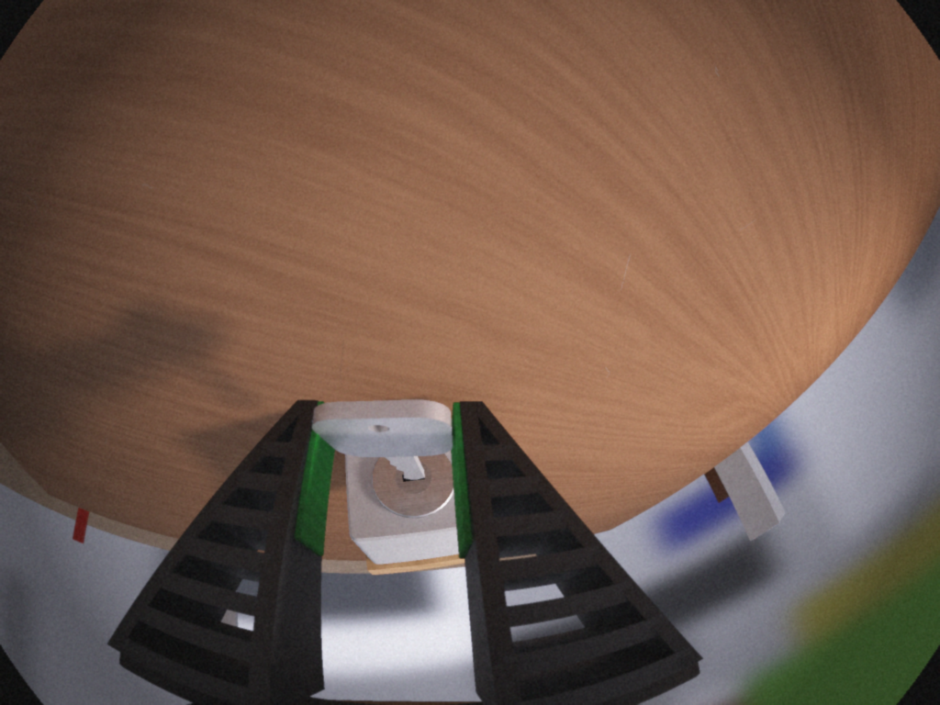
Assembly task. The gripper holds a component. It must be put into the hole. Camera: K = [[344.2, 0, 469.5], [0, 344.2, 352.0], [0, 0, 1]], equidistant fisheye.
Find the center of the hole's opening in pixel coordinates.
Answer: (413, 477)
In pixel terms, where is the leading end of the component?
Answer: (414, 476)
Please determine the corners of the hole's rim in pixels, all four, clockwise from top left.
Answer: (401, 474), (423, 472), (424, 479), (402, 482)
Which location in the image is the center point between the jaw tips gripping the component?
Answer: (390, 420)
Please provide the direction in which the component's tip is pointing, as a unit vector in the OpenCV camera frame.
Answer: [-0.03, 0.52, 0.85]
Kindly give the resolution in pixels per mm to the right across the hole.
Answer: 2.8
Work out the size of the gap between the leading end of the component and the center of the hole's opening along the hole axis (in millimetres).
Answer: 10.6
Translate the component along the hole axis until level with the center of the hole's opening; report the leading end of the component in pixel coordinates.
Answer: (415, 488)
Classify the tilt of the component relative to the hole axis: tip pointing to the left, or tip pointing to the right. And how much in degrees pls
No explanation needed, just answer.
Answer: 6° right
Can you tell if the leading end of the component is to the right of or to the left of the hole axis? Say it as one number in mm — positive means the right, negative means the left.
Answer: 0.3
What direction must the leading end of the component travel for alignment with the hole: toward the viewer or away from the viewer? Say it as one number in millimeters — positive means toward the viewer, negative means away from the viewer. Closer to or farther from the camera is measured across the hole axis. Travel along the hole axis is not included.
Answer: -4.4
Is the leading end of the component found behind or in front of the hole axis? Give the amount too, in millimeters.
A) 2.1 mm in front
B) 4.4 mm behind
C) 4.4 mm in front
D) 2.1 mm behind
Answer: C
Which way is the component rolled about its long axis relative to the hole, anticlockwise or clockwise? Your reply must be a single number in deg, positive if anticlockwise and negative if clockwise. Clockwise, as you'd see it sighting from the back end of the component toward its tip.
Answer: -7
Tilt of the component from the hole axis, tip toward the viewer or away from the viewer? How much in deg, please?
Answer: 12° away
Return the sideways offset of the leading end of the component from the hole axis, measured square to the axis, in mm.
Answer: 4.4
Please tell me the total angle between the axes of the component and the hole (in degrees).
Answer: 14
